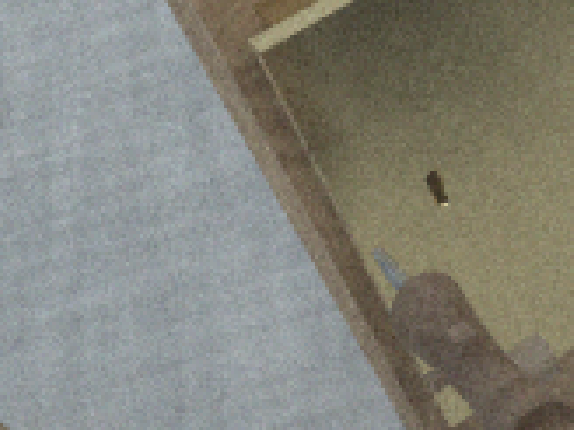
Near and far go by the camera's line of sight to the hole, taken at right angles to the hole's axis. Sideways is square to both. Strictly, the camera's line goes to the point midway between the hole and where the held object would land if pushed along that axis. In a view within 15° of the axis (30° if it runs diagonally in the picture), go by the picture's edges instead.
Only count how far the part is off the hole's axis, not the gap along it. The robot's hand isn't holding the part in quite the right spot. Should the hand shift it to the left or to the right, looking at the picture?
It should shift it to the right.
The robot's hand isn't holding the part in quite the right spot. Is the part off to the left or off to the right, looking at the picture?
It's off to the left.
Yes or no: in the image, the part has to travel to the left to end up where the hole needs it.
No
